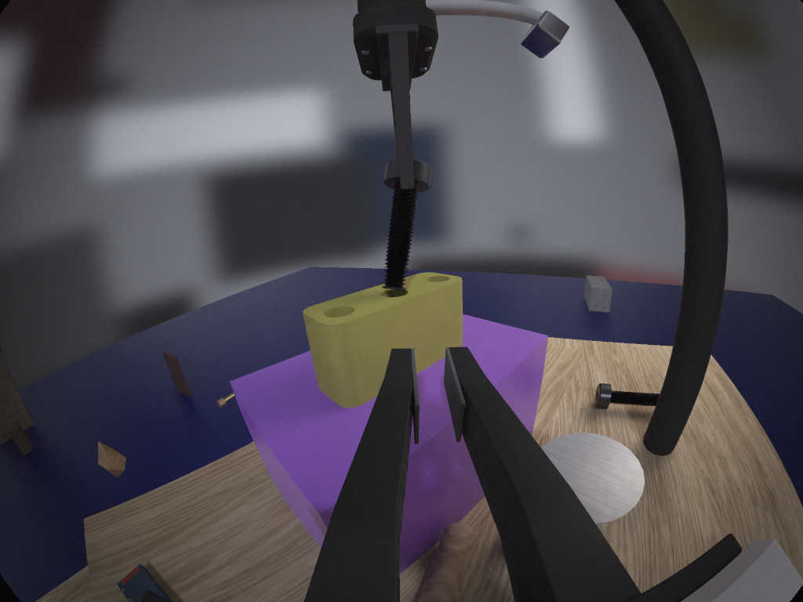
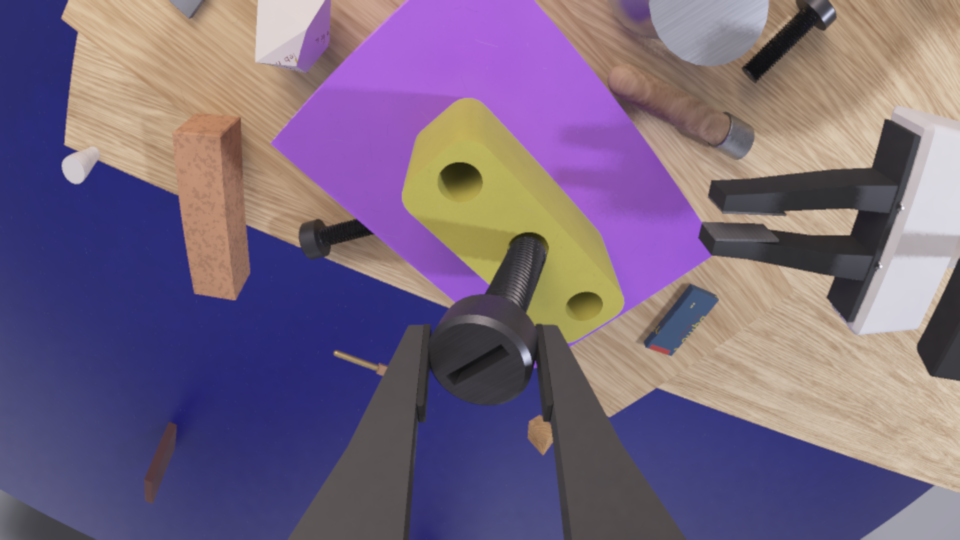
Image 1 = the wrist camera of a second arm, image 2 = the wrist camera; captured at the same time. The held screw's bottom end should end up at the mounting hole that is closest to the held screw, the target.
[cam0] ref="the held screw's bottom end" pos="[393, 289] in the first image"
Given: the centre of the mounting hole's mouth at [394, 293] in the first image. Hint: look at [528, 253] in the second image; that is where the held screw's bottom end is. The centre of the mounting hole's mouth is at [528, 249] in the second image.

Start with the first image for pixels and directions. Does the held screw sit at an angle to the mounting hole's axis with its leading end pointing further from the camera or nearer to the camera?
Nearer

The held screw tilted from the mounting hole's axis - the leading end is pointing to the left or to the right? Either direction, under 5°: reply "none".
Left

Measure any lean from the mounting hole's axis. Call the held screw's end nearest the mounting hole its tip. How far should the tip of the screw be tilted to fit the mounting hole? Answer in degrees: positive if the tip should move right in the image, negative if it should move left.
+12°

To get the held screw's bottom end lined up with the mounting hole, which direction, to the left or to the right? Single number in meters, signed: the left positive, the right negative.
0.000

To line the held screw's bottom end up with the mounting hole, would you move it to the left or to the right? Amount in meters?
0.000 m
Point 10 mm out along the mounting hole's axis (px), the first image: [393, 277]
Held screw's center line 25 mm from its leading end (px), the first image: [398, 250]
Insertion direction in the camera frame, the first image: [0.07, 0.95, 0.29]
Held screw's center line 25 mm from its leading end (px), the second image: [516, 278]
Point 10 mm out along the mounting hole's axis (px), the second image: [530, 263]
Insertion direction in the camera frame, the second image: [0.00, -0.59, 0.81]
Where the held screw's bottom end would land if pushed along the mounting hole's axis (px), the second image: [527, 250]
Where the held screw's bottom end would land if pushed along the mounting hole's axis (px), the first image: [394, 293]

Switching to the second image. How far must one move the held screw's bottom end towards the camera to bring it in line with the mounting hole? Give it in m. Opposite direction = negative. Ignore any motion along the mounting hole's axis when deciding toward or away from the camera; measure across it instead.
0.000
